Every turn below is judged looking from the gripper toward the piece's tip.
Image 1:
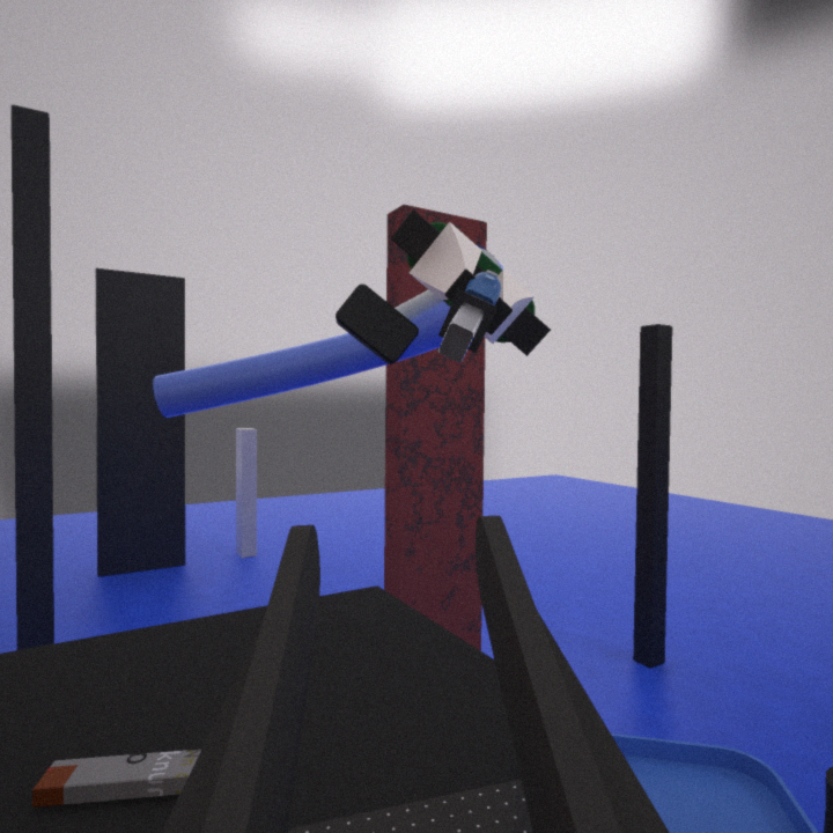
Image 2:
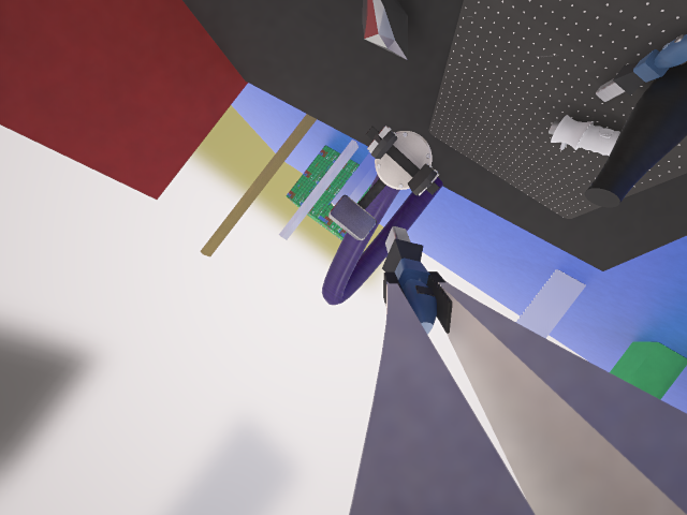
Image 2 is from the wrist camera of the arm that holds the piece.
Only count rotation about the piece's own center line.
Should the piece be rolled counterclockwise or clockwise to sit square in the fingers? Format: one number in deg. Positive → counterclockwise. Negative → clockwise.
17

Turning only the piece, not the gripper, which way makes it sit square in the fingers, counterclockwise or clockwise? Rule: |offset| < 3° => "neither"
Counterclockwise
